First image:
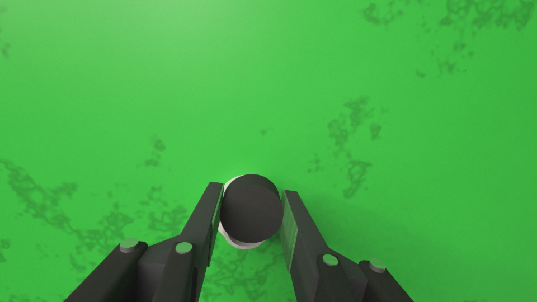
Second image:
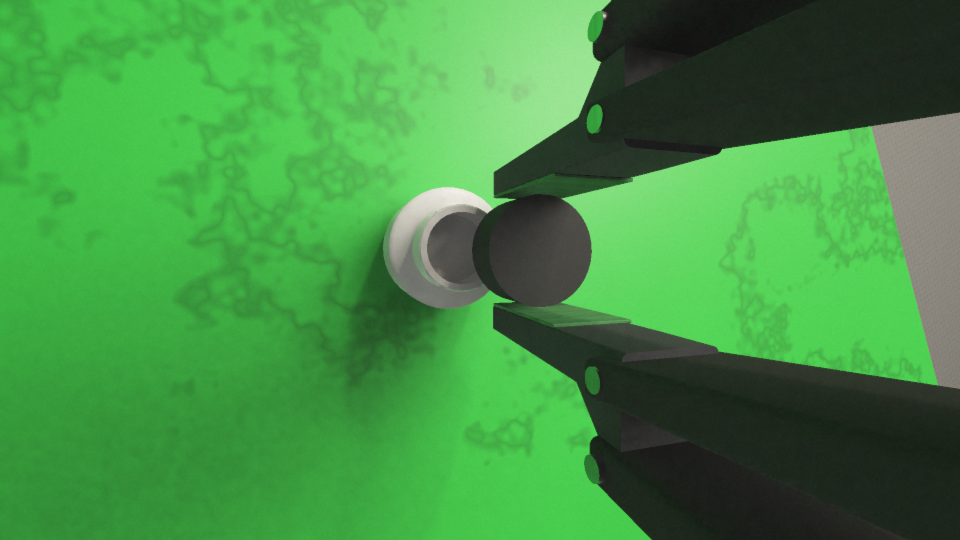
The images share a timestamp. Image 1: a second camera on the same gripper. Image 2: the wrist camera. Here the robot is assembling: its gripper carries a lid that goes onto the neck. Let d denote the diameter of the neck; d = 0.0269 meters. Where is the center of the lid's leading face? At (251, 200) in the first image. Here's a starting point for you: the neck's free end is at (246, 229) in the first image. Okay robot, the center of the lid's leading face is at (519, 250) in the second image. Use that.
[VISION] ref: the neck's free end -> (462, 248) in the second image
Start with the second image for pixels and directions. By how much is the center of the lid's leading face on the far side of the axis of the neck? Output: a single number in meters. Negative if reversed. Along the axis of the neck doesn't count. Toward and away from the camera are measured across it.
0.019

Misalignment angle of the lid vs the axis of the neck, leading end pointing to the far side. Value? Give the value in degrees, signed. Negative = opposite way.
0.0

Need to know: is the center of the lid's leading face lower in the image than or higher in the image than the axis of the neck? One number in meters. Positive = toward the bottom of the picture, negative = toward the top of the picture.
0.001

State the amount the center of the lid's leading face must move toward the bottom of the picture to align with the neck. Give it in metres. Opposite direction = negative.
-0.001
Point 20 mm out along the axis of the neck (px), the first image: (245, 252)
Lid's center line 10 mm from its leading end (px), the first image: (251, 209)
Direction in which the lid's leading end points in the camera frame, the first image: [-0.06, -0.22, 0.97]
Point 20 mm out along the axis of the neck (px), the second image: (483, 247)
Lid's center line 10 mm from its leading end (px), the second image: (533, 250)
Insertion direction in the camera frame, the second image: [-0.29, -0.02, 0.96]
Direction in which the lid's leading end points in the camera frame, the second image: [-0.29, -0.02, 0.96]
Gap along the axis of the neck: 0.000 m
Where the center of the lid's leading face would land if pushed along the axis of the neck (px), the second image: (519, 250)
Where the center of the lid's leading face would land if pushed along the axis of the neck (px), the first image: (251, 200)

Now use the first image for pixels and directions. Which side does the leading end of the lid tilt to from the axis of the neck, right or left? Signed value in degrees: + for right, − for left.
0.0
